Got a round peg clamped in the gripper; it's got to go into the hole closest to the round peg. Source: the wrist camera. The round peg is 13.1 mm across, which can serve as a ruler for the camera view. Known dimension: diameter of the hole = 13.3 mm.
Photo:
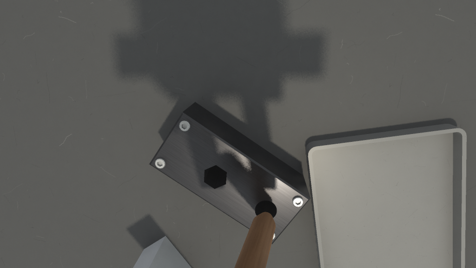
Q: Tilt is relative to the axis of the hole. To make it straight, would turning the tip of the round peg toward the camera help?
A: Yes

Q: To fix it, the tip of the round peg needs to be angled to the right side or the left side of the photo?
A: It needs to be angled to the left side.
